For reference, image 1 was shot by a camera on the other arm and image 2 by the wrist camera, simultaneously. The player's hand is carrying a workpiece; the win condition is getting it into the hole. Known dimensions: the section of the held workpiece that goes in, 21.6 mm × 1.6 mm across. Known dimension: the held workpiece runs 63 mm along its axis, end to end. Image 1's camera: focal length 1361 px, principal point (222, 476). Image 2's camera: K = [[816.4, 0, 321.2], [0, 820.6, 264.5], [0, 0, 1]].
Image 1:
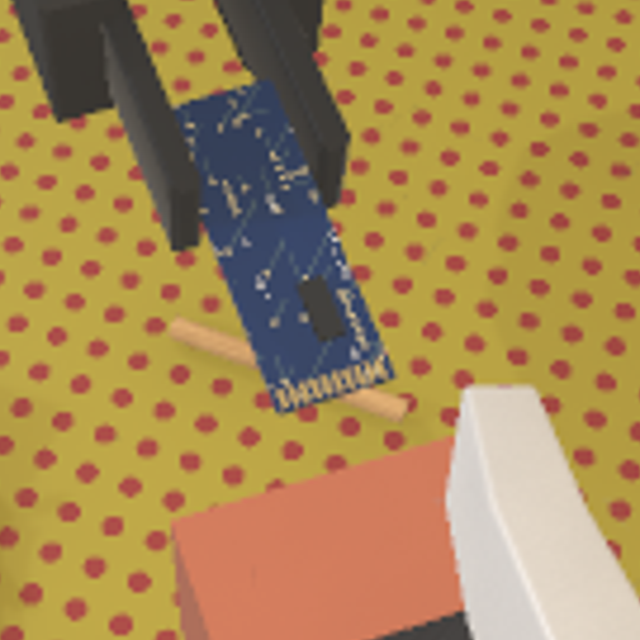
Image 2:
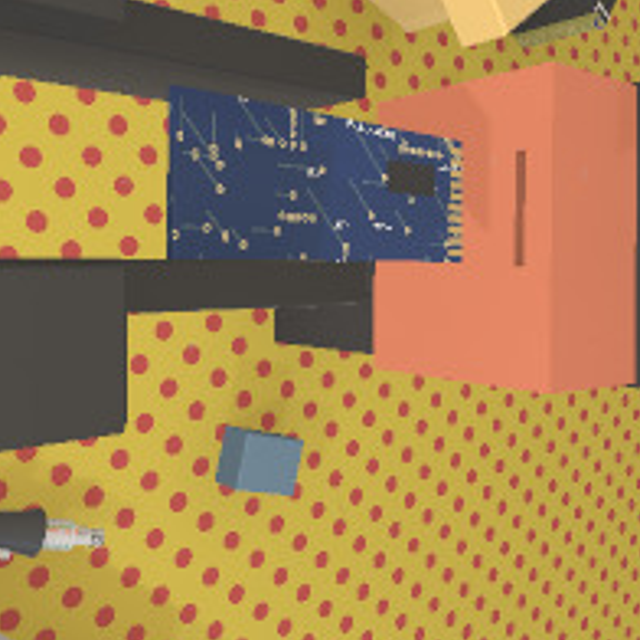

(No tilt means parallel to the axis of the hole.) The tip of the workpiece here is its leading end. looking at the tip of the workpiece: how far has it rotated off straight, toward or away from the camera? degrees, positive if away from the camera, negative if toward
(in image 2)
+8°
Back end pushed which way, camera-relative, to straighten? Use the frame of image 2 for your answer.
Away from the camera.
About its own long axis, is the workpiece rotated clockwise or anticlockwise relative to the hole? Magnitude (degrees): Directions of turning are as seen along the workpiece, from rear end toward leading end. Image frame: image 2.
0°
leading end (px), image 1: (337, 396)
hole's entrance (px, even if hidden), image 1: (372, 479)
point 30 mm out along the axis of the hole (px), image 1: (311, 335)
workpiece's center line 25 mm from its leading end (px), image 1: (286, 272)
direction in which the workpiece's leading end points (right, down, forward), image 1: [0.33, 0.89, -0.30]
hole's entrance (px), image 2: (518, 208)
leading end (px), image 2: (458, 201)
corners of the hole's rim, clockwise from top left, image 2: (514, 151), (524, 149), (522, 265), (513, 265)
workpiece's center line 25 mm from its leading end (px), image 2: (369, 192)
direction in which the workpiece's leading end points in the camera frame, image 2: [0.69, 0.00, 0.73]
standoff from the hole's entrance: 17 mm
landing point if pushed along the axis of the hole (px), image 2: (518, 208)
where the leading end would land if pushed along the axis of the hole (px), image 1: (372, 479)
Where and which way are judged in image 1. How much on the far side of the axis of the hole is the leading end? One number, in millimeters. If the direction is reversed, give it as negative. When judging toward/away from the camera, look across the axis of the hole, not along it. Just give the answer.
0
